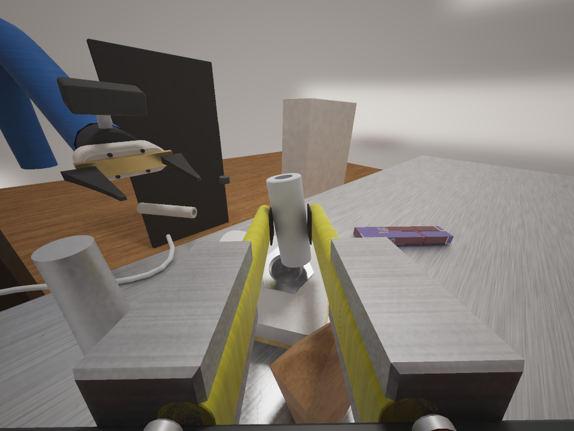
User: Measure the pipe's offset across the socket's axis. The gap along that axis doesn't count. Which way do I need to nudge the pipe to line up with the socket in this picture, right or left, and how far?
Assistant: Left, 8.3 mm
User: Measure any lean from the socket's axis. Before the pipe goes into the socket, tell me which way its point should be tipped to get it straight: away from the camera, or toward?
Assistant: Away
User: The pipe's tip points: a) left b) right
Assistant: b
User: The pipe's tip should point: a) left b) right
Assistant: a
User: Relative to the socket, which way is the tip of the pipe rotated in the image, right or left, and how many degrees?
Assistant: Right, 6 degrees
